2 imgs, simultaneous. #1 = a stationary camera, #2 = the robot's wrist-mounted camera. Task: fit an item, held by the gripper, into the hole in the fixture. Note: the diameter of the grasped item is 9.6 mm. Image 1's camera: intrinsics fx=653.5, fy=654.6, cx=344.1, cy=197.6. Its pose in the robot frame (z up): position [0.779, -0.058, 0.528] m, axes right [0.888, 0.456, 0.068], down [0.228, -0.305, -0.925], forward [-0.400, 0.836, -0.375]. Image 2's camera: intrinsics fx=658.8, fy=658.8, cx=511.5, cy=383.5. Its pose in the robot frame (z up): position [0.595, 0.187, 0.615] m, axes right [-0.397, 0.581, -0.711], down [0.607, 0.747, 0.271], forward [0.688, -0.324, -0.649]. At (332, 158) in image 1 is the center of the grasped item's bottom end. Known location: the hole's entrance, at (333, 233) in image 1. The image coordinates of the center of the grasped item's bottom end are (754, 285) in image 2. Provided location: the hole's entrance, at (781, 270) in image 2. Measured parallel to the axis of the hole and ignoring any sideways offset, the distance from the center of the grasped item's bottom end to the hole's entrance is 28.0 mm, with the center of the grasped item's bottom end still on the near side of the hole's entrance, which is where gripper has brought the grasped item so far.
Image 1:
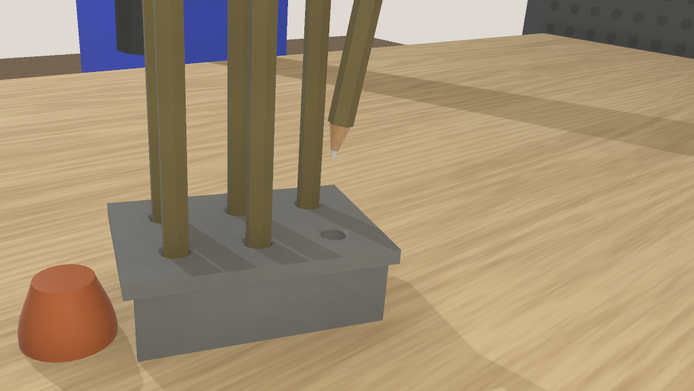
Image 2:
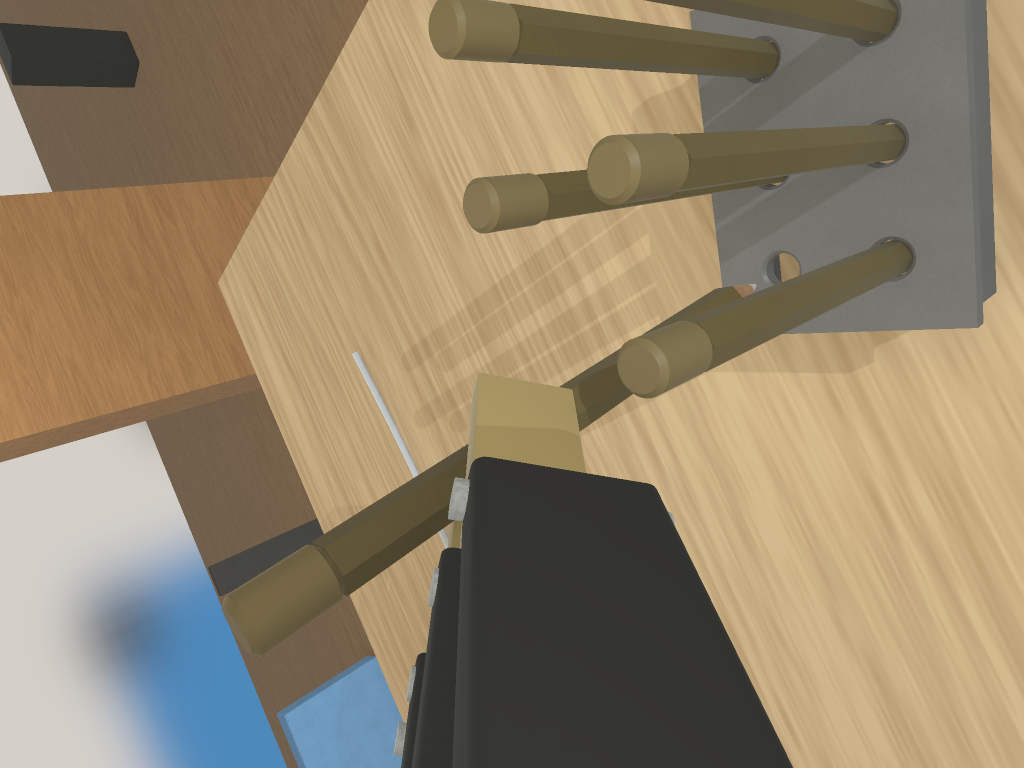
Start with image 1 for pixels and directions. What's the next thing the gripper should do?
Tilt the item's tail end 8.6 degrees to the left, pivoting on its leading end. Move the item 2 mm to the right and 5 mm toward the viewer. Then slide it straight in.
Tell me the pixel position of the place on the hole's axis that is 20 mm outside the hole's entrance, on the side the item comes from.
(336, 184)
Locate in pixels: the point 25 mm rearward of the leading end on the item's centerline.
(347, 93)
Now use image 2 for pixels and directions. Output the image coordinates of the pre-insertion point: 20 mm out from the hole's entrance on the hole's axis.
(749, 282)
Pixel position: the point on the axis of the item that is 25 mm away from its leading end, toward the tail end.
(704, 318)
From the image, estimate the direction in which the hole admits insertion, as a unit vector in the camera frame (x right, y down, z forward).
[0.71, -0.27, 0.65]
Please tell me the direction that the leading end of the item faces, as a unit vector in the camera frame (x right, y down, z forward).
[0.70, -0.41, 0.59]
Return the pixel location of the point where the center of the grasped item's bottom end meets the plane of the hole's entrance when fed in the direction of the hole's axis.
(800, 268)
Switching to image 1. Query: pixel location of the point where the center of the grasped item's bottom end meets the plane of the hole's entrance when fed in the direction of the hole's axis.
(328, 227)
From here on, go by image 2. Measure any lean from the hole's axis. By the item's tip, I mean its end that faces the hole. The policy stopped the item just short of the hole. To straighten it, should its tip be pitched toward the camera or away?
Its tip should be pitched away from the camera.
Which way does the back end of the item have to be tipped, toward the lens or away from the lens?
Toward the lens
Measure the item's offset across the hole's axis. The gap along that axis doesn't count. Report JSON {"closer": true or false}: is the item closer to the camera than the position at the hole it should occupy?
{"closer": true}
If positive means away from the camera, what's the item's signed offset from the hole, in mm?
-5 mm
